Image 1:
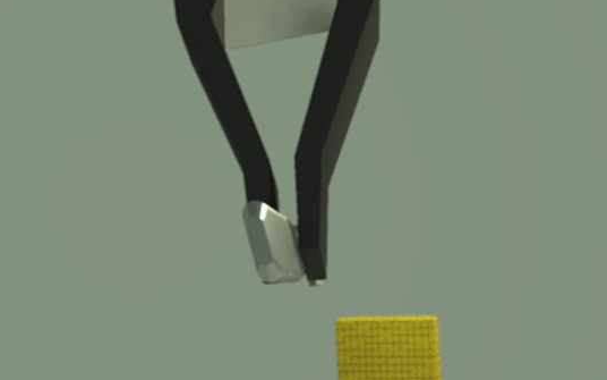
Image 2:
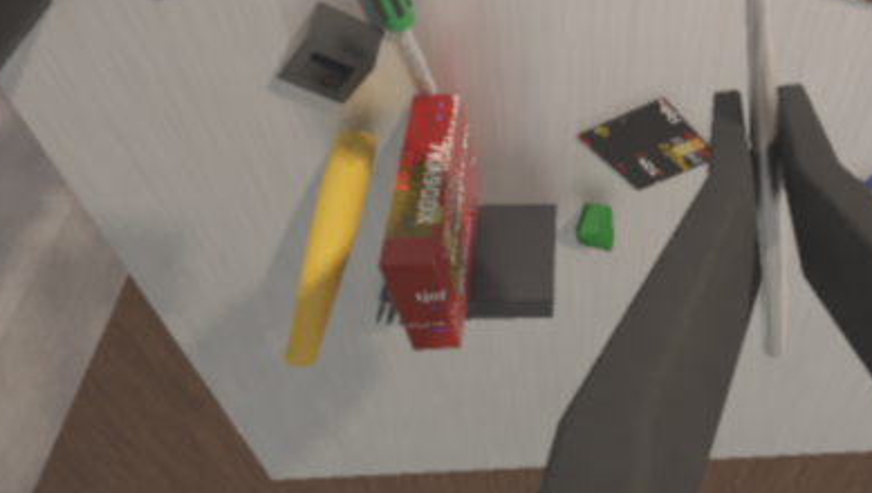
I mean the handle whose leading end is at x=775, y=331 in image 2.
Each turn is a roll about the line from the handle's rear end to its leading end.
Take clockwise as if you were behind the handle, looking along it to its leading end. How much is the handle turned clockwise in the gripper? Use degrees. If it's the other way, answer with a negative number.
+10
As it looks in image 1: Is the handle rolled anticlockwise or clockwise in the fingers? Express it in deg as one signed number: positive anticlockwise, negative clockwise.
+10
